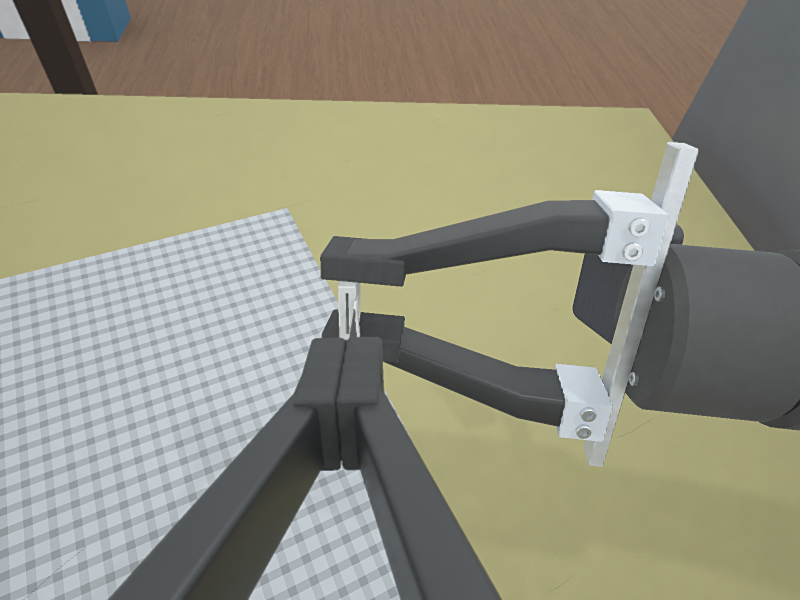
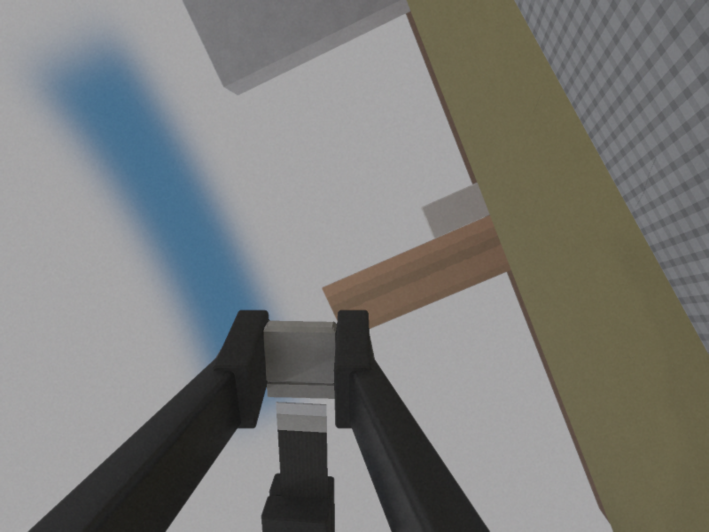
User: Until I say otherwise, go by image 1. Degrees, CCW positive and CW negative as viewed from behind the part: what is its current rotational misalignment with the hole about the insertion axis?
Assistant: 2.5°
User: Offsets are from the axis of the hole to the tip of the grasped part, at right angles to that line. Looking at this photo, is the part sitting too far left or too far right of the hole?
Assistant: It's sitting too far right.
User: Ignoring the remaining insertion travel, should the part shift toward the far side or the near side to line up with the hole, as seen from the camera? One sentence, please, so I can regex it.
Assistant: It should shift toward the far side.
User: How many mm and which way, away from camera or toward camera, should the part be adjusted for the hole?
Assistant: 0.7 mm away from the camera.
